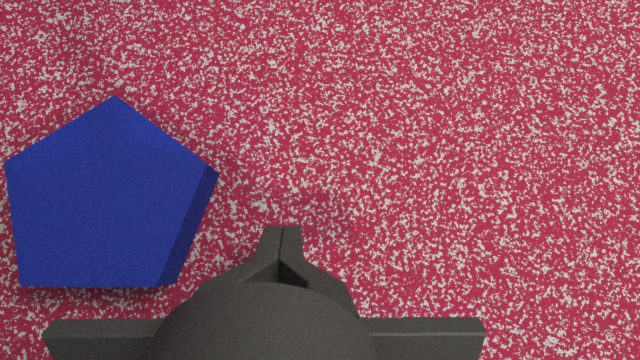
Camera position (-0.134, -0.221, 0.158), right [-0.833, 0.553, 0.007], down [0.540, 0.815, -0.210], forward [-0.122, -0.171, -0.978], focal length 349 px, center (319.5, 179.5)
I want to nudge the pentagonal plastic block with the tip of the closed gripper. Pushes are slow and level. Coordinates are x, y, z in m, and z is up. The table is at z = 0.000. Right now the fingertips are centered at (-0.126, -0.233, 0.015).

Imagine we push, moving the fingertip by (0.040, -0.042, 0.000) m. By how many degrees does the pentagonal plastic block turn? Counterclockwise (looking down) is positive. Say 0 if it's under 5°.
0
